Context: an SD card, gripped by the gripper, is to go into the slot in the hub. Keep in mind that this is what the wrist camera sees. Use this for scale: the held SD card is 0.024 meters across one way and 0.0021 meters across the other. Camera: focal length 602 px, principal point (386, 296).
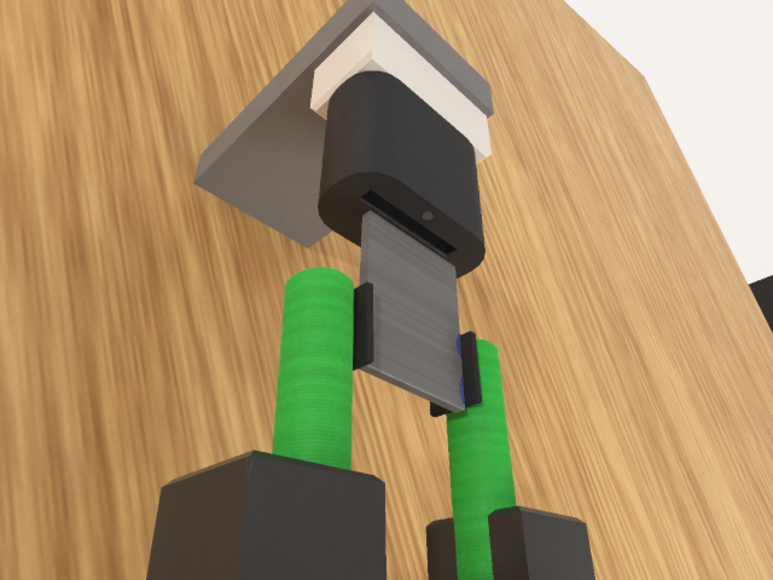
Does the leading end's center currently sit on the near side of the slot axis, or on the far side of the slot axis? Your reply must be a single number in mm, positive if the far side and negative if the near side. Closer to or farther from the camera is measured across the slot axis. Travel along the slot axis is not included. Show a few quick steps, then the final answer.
Leading end at (411, 241), slot at (411, 225)
Gap along the axis ≈ 4.1 mm
Pushed straight in, it lands at (411, 226)
Its miss has a component of 0.2 px to the far side
Scale that way ≈ 3.34 px/mm
Offset = 0.2 / 3.34 = 0.1 mm
=> 0.1
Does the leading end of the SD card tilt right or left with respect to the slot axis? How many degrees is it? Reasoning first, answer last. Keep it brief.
Leading end at (411, 241)
30 mm back along its center line: (413, 379)
If it were straight, that would be at (413, 379)
The difference has a component of 0.2 px left
At about 5.98 px/mm, that's 0.2 / 5.98 = 0.0 mm
Its back end leans asin(0.0 / 30) = 0° that way
=> 0°
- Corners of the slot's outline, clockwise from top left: (360, 198), (370, 191), (456, 250), (446, 256)
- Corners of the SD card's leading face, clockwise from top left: (362, 214), (370, 209), (455, 266), (447, 270)
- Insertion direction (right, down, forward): [0.01, -0.82, 0.57]
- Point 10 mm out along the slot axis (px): (411, 265)
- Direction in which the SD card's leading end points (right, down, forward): [0.01, -0.82, 0.57]
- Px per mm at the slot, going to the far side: 3.3
